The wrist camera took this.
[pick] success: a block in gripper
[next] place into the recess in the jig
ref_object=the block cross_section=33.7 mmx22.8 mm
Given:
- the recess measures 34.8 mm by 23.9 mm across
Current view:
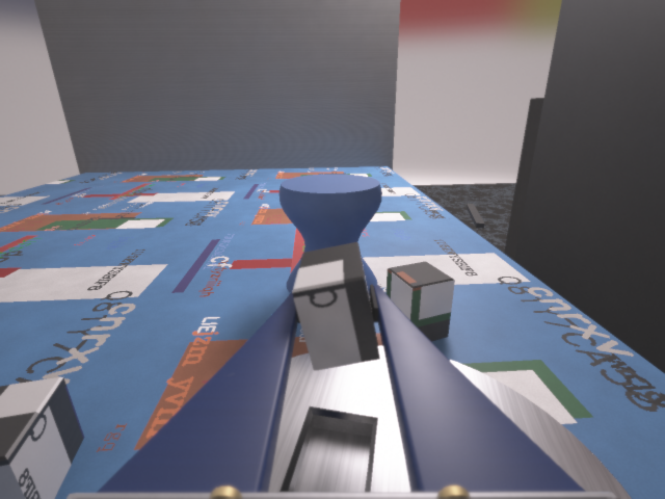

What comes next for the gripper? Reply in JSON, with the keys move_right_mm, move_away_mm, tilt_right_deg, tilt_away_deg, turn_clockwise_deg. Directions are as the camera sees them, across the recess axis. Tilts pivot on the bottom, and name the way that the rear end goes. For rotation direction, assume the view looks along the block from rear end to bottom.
{"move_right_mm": -5.0, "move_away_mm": -24.5, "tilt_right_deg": 11, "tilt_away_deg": -2, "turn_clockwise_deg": 11}

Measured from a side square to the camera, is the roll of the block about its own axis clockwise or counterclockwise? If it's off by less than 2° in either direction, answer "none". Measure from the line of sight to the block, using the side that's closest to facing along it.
Clockwise
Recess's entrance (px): (333, 455)
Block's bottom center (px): (346, 337)
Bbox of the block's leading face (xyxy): [316, 311, 378, 370]
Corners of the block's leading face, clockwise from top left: (320, 320), (370, 311), (378, 360), (316, 370)
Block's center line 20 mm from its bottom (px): (335, 291)
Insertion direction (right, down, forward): [0.01, 0.94, 0.35]
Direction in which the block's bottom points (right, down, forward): [0.21, 0.93, 0.32]
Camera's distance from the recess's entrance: 14.2 cm
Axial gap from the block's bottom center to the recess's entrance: 31 mm
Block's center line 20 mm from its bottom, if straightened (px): (346, 290)
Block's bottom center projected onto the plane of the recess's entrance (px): (346, 400)
